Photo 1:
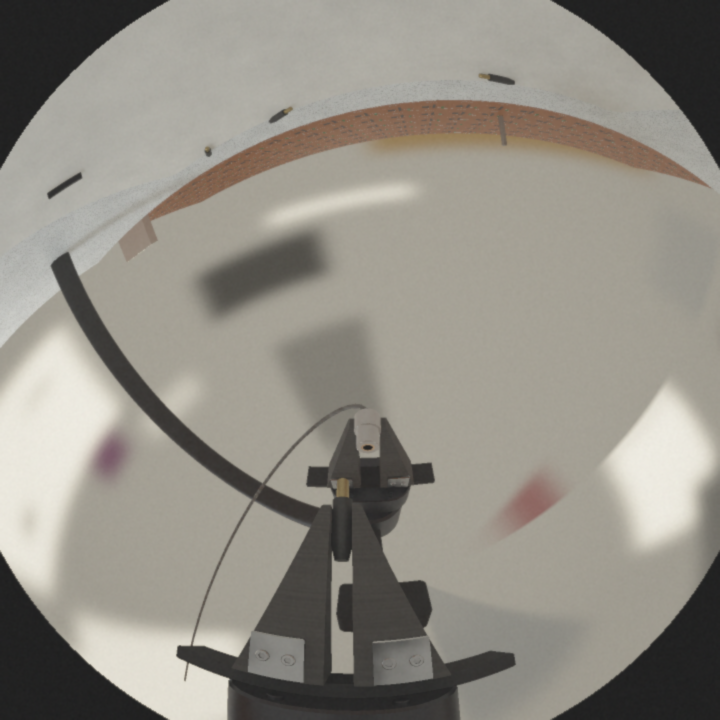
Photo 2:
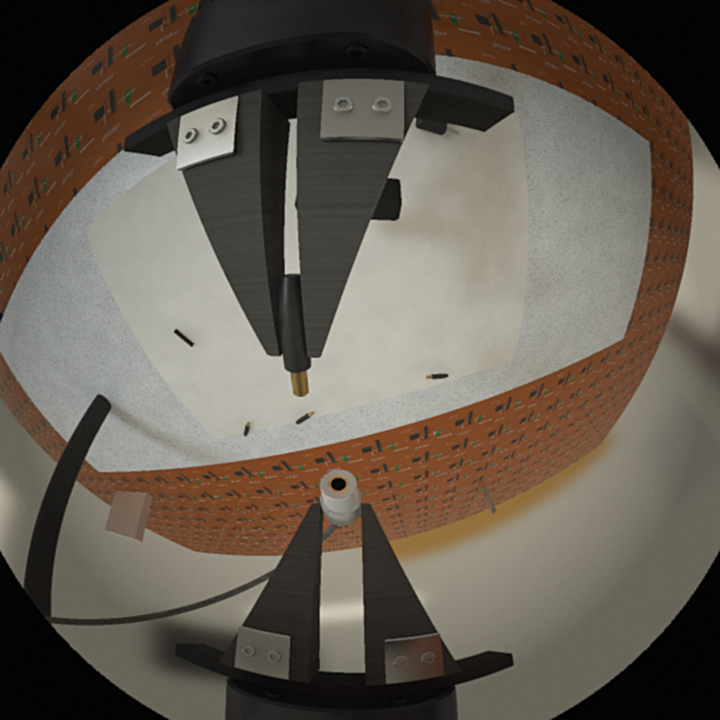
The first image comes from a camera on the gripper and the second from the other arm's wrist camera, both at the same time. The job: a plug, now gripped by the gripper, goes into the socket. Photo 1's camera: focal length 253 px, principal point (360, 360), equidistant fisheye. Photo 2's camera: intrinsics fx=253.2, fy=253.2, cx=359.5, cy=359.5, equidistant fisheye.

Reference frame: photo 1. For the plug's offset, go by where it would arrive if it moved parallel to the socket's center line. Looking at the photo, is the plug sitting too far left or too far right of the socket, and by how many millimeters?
Too far left, 12.6 mm

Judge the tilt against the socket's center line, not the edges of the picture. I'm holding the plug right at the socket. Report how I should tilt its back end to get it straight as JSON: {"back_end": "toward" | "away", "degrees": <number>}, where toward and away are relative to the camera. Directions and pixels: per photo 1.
{"back_end": "away", "degrees": 4}

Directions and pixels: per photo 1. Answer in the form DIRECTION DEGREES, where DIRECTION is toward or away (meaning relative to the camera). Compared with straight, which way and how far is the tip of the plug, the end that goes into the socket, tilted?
away 4

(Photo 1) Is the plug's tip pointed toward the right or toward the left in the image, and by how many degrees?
Toward the left, 2°

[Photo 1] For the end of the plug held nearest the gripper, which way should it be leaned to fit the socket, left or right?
left

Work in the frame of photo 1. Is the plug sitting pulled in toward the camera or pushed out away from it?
Pulled in toward the camera, 16.2 mm.

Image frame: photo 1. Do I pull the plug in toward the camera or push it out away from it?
Push it out away from the camera, 16.2 mm.
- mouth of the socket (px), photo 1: (367, 447)
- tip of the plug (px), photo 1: (343, 480)
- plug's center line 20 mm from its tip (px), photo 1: (342, 518)
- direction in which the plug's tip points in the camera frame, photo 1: [-0.02, -0.54, 0.84]
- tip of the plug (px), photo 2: (301, 393)
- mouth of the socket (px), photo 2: (338, 484)
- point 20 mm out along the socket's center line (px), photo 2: (334, 453)
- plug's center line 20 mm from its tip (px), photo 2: (295, 339)
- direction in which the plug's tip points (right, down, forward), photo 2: [-0.03, 0.87, 0.49]
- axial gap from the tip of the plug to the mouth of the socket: 29.8 mm
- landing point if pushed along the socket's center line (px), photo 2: (312, 447)
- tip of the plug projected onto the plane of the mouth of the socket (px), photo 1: (345, 430)

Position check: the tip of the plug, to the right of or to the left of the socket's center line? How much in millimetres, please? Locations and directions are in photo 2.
left, 7.1 mm

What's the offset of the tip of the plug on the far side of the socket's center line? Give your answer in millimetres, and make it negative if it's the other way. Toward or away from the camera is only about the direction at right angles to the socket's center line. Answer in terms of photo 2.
+19.3

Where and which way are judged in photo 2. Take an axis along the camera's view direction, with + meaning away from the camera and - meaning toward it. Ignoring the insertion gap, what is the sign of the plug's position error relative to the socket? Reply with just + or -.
+
